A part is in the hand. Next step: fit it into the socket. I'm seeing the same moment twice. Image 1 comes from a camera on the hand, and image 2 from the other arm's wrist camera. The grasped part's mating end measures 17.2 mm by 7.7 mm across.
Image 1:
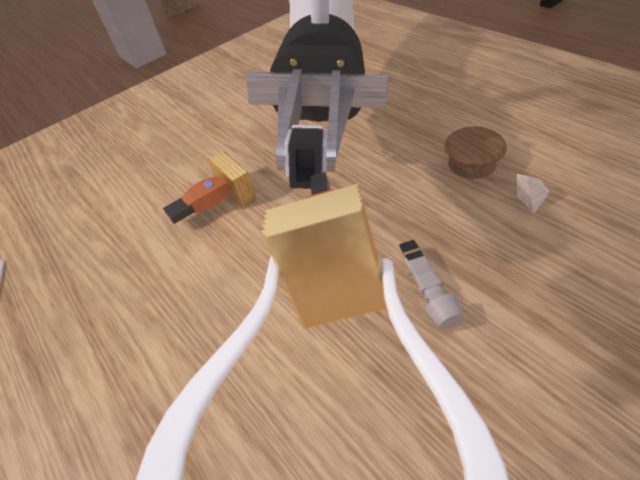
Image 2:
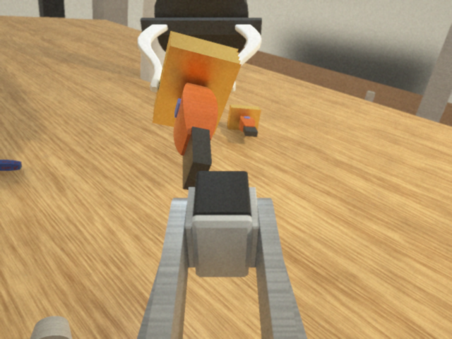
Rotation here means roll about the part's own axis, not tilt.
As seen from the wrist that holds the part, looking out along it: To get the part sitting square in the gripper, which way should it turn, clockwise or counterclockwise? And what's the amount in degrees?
18 deg clockwise
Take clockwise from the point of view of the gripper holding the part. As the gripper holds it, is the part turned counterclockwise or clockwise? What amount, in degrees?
18 deg counterclockwise
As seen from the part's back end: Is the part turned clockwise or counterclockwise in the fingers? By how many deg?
18 deg counterclockwise
